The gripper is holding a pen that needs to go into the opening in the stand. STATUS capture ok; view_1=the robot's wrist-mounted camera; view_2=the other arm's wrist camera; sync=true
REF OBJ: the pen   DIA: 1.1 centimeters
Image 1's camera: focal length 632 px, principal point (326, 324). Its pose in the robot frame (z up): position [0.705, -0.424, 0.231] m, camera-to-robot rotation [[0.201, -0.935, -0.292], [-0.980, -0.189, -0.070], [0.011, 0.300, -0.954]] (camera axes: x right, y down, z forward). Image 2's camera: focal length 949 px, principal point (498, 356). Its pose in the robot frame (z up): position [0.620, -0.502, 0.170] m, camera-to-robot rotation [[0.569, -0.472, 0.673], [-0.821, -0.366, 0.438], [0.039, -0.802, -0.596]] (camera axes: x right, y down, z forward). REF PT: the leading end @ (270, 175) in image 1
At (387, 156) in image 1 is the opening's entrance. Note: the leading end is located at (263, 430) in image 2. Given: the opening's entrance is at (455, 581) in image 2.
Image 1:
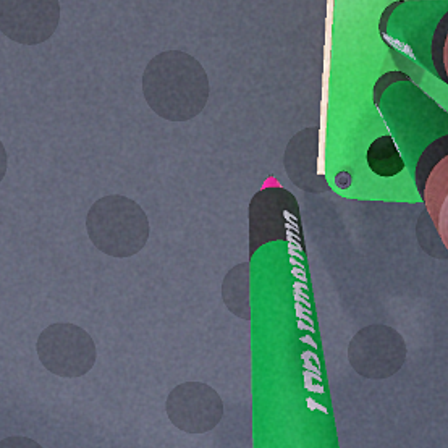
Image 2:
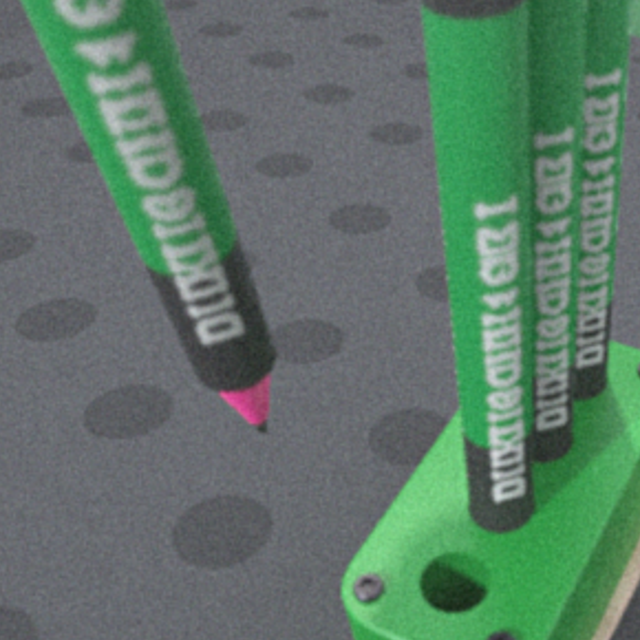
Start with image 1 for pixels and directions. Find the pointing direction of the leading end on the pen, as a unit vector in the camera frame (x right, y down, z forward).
[-0.11, -0.58, 0.81]

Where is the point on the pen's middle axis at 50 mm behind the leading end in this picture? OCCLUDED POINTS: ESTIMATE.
(280, 284)

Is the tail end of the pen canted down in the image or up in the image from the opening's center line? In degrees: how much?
down, 9°

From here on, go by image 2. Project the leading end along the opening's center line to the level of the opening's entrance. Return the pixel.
(292, 521)

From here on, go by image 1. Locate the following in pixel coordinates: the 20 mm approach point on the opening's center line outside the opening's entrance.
(394, 173)

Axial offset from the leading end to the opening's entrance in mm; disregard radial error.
23.5 mm

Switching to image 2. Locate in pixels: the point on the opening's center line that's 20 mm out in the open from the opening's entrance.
(445, 506)

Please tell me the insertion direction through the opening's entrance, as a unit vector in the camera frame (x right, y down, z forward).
[0.03, 0.71, 0.71]

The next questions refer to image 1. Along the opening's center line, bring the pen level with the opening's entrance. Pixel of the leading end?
(277, 155)
